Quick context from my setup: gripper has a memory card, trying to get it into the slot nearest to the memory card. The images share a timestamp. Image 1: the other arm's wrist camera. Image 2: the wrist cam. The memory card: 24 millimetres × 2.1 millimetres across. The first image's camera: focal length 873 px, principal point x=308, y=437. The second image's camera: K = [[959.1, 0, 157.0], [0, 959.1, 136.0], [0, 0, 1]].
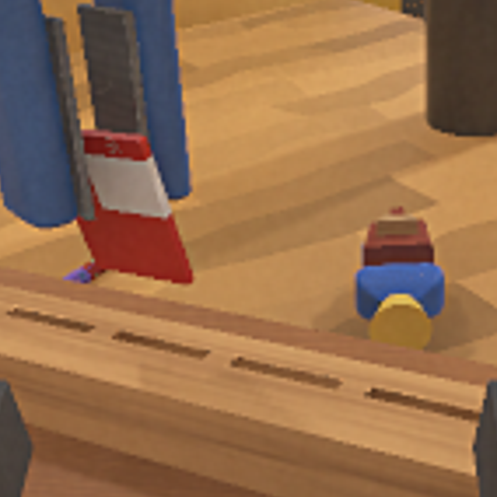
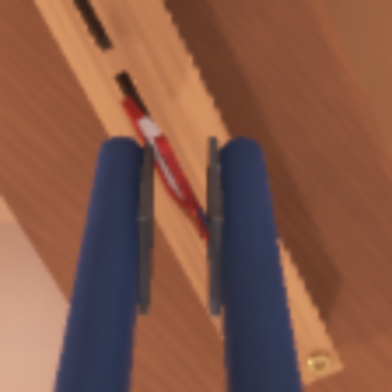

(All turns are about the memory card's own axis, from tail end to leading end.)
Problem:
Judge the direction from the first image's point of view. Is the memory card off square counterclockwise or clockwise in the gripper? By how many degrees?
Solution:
counterclockwise, 26°

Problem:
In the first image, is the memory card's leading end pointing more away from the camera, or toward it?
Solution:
away

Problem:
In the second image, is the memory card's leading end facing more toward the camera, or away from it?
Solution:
away
